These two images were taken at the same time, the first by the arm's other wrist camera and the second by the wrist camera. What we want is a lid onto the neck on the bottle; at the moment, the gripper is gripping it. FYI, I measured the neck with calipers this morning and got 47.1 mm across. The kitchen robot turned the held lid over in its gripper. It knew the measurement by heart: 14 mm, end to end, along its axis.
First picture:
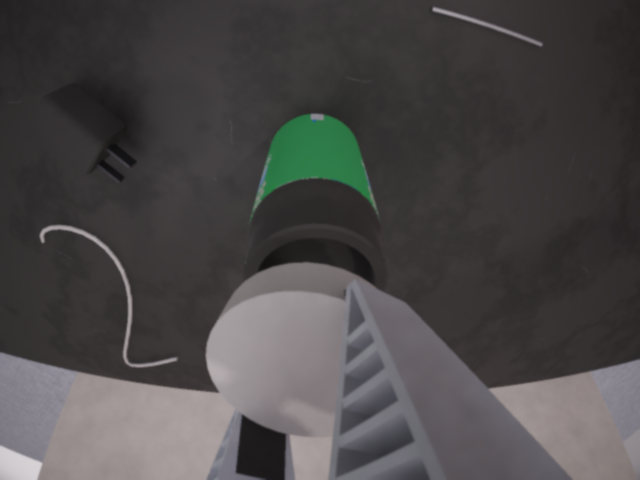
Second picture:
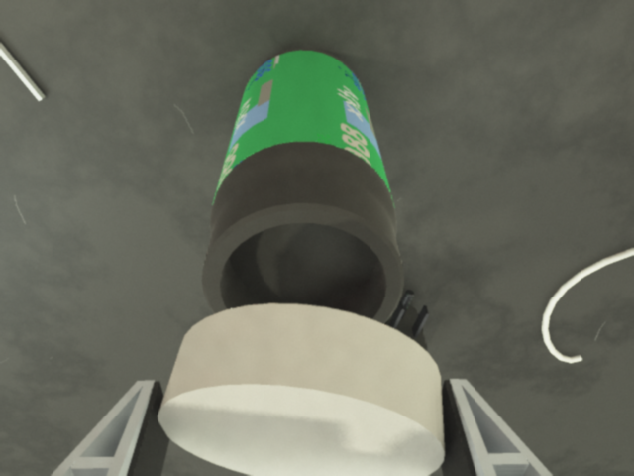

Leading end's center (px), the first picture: [310, 343]
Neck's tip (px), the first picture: [315, 286]
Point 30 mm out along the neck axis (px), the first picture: [316, 364]
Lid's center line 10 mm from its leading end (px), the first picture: [305, 367]
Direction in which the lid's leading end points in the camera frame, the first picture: [0.10, -0.39, 0.92]
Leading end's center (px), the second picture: [308, 374]
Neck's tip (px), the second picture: [303, 290]
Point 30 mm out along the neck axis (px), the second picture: [303, 403]
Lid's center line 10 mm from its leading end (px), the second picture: [301, 425]
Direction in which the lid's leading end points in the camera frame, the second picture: [0.12, -0.75, 0.65]
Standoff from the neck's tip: 22.7 mm
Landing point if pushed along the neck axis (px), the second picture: [308, 294]
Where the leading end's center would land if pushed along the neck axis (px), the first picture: [310, 287]
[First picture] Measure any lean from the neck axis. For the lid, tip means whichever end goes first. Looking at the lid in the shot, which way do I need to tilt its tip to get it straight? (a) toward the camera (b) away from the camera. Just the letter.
a
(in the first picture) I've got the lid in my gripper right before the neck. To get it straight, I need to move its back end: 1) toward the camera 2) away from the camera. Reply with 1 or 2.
2
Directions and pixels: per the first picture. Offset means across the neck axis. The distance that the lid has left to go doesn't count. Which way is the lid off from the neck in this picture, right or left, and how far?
Left, 1.6 mm
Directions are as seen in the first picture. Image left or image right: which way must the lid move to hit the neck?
Image right
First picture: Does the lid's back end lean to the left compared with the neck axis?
Yes
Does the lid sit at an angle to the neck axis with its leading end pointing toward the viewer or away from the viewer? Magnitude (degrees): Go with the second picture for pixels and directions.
12.6 deg toward
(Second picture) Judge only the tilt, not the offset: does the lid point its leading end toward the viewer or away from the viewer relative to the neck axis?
Toward
